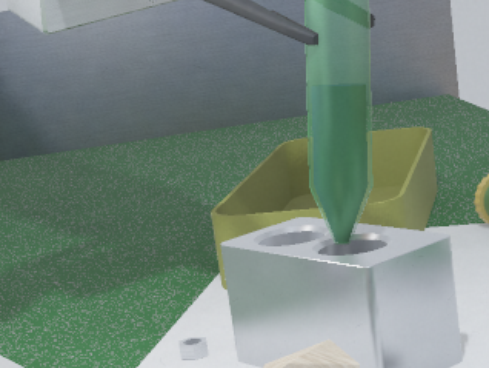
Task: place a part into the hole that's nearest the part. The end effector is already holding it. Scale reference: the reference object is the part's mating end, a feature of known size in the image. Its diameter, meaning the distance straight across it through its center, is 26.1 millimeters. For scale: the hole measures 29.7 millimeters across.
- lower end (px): (342, 243)
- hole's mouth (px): (352, 244)
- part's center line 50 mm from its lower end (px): (339, 121)
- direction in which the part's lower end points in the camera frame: [0.03, 0.98, 0.18]
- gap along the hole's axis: 1.9 mm
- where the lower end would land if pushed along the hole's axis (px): (342, 247)

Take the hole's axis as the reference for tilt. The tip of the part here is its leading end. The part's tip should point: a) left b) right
b

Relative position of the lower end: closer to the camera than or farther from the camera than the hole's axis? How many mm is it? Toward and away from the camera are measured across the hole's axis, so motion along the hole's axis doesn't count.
Can't tell exactly from this view: somewhere between 12.0 mm closer and 0.0 mm. A closer look or another angle would help.

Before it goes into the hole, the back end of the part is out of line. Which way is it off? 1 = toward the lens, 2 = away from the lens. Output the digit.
2
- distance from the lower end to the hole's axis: 5.4 mm
